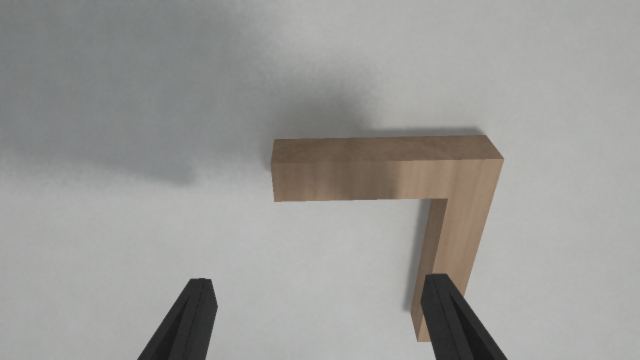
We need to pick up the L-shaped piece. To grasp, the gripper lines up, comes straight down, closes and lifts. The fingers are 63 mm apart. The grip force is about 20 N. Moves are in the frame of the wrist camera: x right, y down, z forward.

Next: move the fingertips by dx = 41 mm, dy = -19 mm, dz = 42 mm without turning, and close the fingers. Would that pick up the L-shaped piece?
Yes

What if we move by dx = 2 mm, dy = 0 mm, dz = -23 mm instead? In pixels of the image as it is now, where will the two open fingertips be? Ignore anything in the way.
[196, 319] and [452, 313]

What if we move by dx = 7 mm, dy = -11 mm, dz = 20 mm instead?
[249, 246] and [427, 242]
